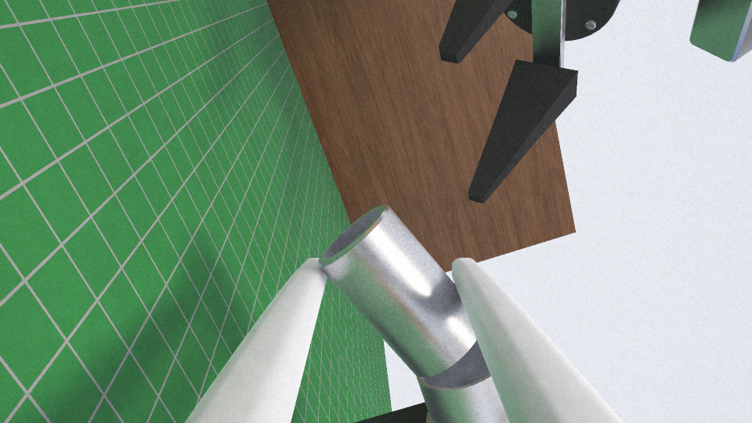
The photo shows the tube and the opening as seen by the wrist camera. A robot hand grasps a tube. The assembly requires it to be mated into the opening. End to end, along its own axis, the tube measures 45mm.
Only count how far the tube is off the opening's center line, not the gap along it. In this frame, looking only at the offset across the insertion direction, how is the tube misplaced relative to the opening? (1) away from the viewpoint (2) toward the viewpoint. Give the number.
2
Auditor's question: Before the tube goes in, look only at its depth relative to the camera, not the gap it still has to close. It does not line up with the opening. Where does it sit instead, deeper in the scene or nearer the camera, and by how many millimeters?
Nearer the camera, 8.8 mm
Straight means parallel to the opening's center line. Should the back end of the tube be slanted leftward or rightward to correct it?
It should be slanted rightward.
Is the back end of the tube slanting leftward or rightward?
It slants leftward.
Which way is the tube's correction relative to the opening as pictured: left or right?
Right
